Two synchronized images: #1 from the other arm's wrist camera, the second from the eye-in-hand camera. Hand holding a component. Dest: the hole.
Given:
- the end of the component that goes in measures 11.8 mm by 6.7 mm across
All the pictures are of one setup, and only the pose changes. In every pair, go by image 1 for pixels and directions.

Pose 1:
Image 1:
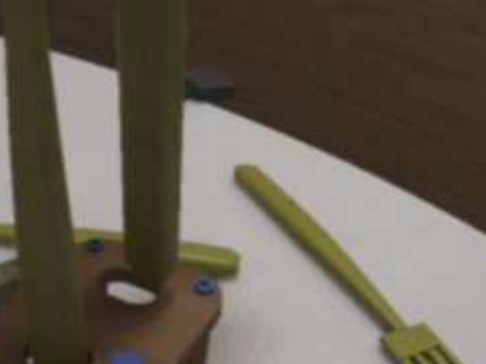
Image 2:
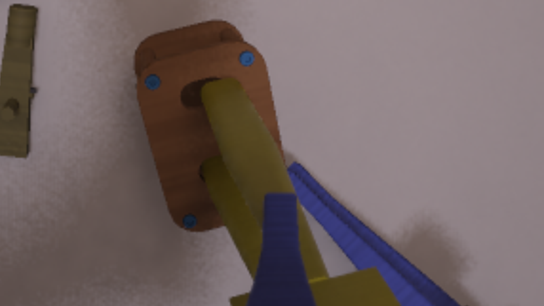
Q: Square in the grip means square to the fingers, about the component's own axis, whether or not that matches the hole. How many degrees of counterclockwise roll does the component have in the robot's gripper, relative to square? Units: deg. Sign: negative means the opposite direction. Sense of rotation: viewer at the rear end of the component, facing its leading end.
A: 8
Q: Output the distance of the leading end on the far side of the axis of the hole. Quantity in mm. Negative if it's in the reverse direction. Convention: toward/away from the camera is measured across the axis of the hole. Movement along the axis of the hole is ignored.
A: -0.8
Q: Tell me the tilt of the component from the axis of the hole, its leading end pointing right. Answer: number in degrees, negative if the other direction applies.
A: 1
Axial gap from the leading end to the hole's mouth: 2.9 mm

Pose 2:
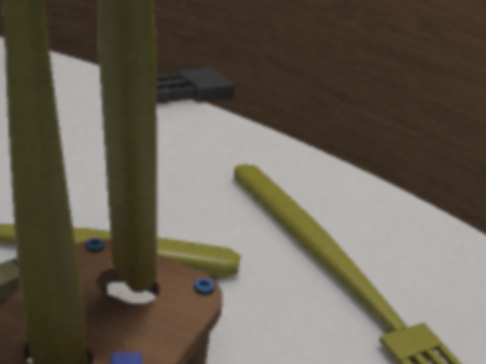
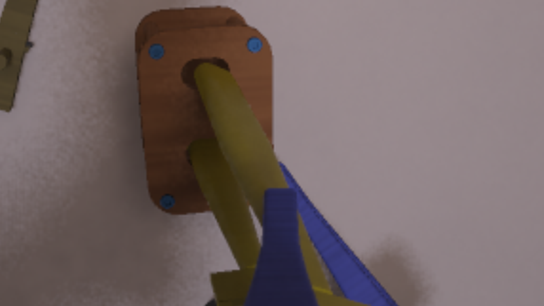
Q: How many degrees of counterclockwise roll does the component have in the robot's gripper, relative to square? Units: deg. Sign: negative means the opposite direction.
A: -28
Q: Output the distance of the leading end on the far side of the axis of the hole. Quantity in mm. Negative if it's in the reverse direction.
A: -0.7
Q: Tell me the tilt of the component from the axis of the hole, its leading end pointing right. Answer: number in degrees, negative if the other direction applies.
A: 2
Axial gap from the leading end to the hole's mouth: 1.3 mm
